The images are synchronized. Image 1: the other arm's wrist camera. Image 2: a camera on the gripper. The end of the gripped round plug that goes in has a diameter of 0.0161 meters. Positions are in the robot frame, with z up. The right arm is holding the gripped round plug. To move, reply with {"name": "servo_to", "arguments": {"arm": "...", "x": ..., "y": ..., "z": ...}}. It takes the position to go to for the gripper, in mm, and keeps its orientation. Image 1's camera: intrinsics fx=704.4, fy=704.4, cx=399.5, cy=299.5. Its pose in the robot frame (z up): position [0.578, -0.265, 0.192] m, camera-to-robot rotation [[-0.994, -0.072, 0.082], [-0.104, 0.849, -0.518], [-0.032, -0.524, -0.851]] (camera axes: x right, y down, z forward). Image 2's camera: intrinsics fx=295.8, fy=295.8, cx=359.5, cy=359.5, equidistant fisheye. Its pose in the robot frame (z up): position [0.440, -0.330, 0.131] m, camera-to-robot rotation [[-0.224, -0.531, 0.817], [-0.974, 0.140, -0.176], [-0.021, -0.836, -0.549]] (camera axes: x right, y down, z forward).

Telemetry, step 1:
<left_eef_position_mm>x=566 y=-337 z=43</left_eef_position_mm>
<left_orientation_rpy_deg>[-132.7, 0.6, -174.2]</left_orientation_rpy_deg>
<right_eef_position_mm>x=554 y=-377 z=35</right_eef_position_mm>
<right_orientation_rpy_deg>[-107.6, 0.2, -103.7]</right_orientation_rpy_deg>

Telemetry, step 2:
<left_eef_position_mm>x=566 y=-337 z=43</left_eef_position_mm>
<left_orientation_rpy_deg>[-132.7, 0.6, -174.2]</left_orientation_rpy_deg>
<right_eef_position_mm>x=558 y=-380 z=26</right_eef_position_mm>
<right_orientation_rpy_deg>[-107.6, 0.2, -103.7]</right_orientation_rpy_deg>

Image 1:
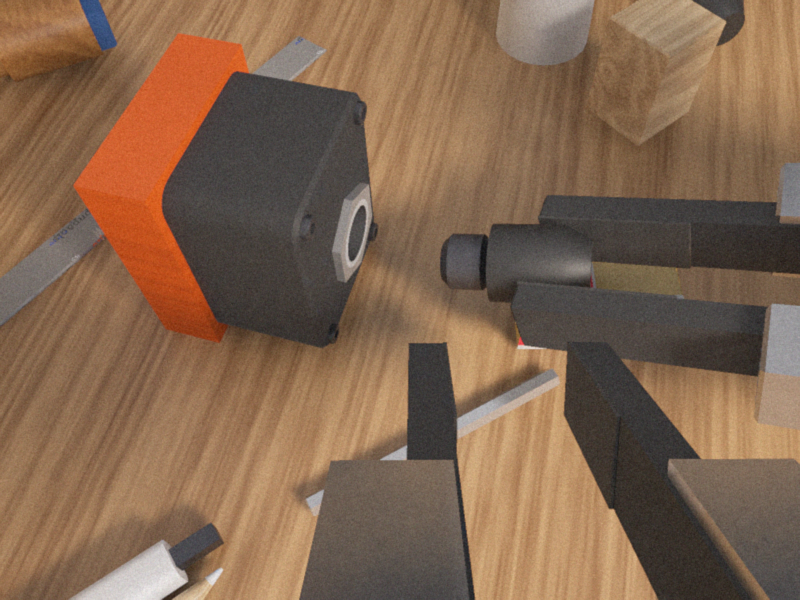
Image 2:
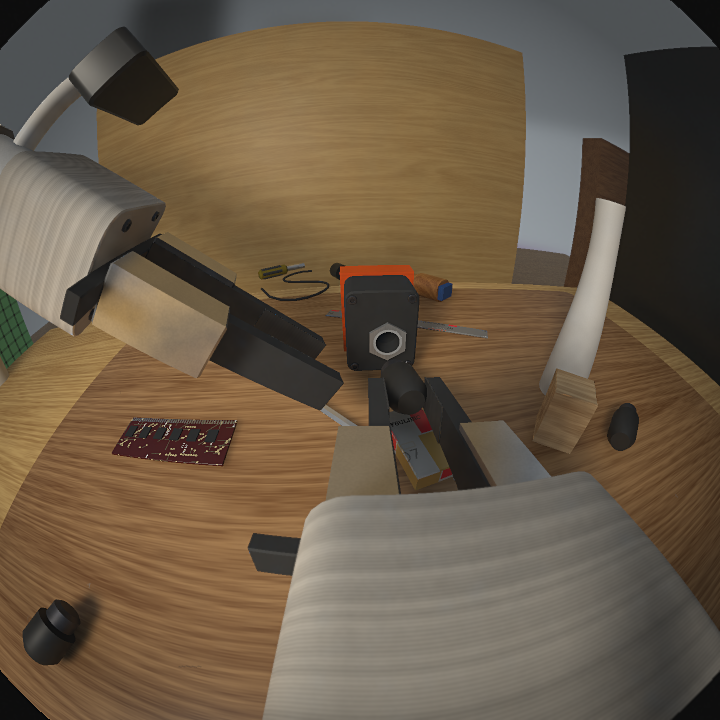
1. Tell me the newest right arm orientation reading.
[-107.6, 0.2, -103.7]
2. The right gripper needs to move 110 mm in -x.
{"name": "servo_to", "arguments": {"arm": "right", "x": 448, "y": -380, "z": 26}}
